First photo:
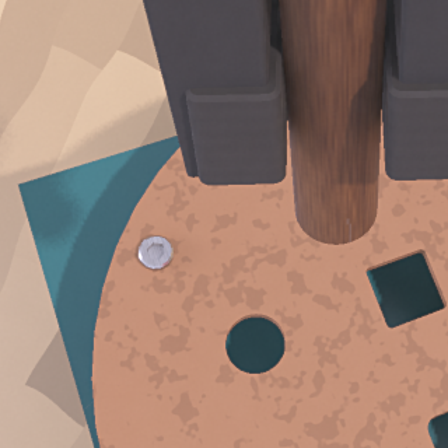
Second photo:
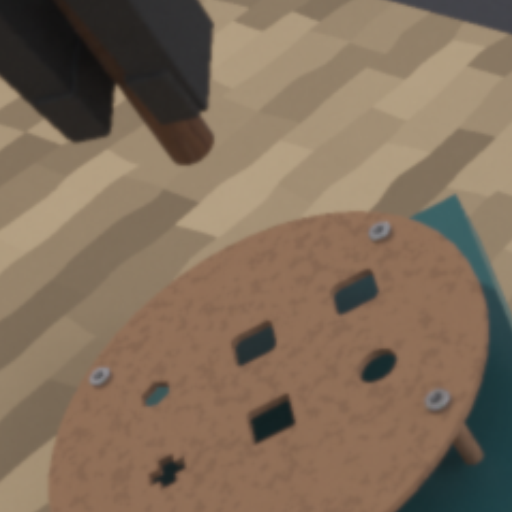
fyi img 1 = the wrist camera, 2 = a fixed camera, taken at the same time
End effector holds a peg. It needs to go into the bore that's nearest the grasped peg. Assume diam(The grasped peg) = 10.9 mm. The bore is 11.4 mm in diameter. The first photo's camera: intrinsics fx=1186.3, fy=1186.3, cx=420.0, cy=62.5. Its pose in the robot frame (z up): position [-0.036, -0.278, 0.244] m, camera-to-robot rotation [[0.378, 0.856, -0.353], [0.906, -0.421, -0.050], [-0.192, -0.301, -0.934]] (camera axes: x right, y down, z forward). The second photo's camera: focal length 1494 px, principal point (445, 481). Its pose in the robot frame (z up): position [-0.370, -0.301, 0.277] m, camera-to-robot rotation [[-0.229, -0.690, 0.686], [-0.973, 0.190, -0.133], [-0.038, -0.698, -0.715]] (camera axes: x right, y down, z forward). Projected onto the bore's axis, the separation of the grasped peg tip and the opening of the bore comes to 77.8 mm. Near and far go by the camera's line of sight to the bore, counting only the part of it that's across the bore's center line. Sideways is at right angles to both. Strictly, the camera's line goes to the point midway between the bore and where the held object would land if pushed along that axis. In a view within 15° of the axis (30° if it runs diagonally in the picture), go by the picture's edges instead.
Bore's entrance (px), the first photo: (255, 343)
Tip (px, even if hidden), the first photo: (336, 211)
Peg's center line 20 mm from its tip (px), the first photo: (335, 131)
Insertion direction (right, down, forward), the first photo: [-0.15, 0.43, 0.89]
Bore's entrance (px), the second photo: (376, 365)
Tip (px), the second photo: (194, 149)
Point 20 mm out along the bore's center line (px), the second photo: (342, 313)
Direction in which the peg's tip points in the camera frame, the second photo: [0.31, 0.45, 0.84]
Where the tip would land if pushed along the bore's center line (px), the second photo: (348, 371)
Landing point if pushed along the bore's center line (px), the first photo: (298, 343)

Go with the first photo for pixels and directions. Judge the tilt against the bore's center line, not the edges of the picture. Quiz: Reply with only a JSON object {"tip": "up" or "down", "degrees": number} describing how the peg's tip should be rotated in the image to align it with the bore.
{"tip": "up", "degrees": 9}

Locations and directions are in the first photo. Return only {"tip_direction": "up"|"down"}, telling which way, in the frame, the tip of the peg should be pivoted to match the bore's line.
{"tip_direction": "up"}

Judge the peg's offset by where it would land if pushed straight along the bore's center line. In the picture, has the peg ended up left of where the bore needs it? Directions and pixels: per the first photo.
No

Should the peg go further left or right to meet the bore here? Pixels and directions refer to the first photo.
left

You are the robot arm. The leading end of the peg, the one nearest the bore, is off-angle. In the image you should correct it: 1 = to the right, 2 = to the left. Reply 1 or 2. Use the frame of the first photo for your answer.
2

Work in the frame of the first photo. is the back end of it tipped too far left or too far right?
left
